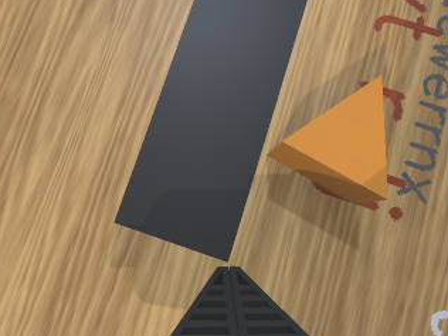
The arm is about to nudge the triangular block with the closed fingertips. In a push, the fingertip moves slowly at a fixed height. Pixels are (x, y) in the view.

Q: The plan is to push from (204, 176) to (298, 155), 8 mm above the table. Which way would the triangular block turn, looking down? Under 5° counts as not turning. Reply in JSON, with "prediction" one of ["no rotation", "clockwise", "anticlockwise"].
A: {"prediction": "clockwise"}
